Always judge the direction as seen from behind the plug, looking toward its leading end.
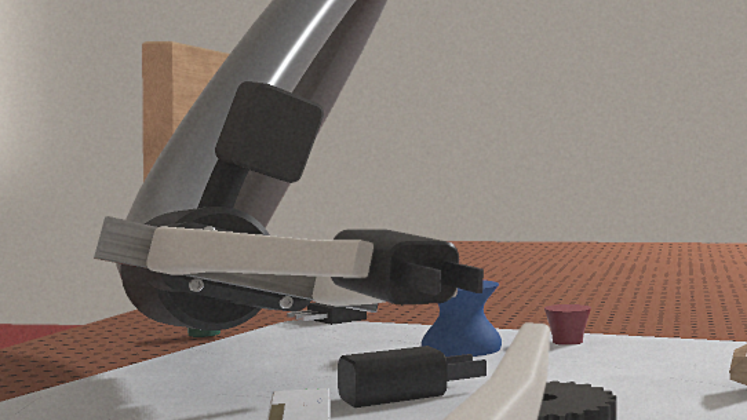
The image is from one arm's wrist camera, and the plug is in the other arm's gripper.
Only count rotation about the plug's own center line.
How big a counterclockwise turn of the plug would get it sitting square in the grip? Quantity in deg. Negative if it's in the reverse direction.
13
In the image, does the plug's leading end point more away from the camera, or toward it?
Toward
